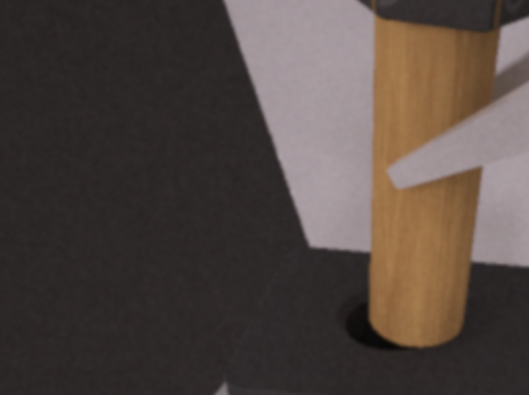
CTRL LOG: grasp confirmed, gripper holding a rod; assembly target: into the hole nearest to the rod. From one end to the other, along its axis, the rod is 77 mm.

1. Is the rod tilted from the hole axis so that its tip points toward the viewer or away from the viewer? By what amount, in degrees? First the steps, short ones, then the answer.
If it were straight, the rod would be seen about 54° from end-on
It's seen about 53° from end-on
Its rear end leans 54 - 53 = 1° toward the viewer, so its tip points away from the viewer
Answer: away, 1°

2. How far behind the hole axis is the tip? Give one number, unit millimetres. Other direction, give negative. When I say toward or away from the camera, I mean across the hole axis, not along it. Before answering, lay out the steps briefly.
Tip at [416, 322], hole at [392, 316]
Gap along the axis ≈ 0.6 mm
Pushed straight in, it lands at [416, 324]
Its miss has a component of 8.3 px toward the viewer
Scale that way ≈ 2.54 px/mm
Offset = 8.3 / 2.54 = 3.3 mm
Answer: -3.3

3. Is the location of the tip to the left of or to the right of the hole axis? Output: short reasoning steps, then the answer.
Tip at [416, 322], hole at [392, 316]
Gap along the axis ≈ 0.6 mm
Pushed straight in, it lands at [416, 324]
Its miss has a component of 23.3 px to the right
Scale that way ≈ 4.36 px/mm
Offset = 23.3 / 4.36 = 5.3 mm
Answer: right

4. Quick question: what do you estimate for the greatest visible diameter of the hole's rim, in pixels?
95 px

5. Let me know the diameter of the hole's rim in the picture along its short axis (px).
55 px

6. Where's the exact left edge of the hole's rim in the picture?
[345, 315]

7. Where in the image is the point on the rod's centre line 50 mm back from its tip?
[432, 101]

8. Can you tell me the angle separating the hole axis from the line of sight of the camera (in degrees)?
55°

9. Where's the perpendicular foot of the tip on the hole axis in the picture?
[392, 314]
